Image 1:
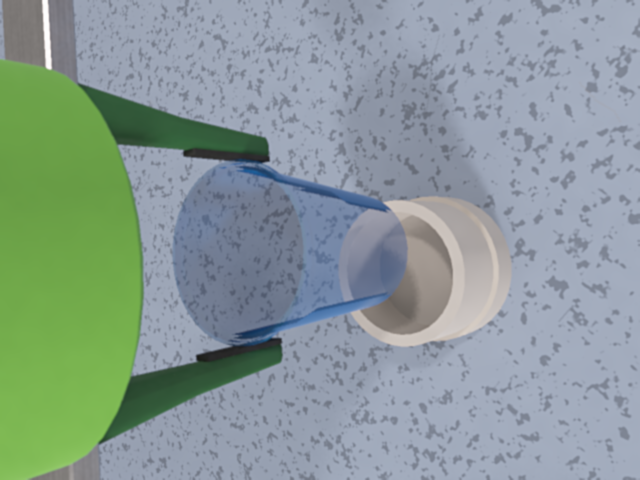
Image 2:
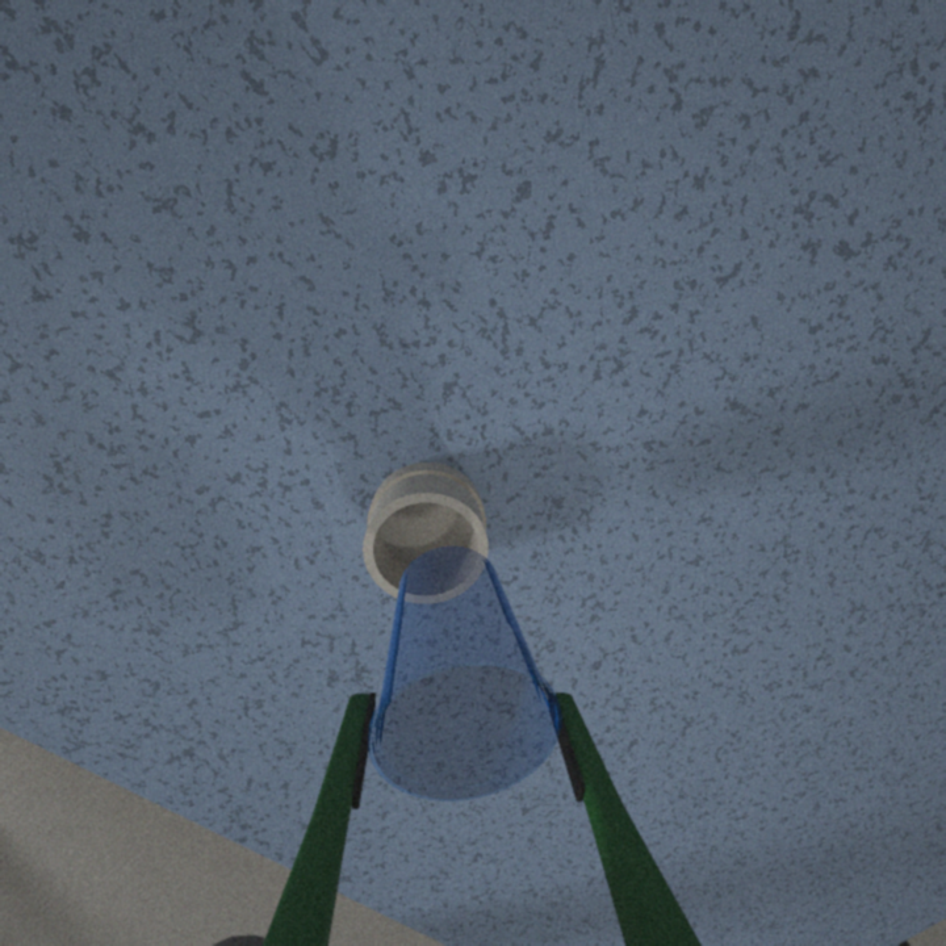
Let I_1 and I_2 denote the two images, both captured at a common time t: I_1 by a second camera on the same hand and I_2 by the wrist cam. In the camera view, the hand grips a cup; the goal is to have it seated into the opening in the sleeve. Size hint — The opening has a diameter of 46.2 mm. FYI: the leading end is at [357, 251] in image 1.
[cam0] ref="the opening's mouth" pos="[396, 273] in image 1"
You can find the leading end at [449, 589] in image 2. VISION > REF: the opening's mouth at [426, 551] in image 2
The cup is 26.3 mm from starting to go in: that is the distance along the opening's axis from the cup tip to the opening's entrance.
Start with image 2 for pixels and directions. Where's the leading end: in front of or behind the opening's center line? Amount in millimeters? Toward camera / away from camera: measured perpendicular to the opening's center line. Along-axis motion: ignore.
behind, 2.1 mm
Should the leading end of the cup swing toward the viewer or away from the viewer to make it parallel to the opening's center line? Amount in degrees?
away, 3 degrees
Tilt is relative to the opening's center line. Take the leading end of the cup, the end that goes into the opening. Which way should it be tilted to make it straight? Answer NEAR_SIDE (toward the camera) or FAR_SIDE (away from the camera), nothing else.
FAR_SIDE
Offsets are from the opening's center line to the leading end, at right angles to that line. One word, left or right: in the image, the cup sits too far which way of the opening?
right
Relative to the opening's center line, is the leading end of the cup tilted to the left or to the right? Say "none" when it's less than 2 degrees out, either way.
left
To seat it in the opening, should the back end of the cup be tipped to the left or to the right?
left
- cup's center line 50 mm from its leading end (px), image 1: [258, 252]
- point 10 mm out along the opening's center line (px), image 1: [382, 275]
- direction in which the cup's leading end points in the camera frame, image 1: [0.61, 0.03, 0.80]
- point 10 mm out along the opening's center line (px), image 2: [425, 562]
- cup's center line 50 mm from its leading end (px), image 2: [463, 703]
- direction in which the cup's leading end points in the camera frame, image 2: [-0.13, -0.36, 0.93]
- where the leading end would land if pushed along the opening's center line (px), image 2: [447, 554]
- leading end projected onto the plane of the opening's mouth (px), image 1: [398, 248]
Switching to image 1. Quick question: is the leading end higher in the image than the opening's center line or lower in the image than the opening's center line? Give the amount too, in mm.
higher, 9.3 mm
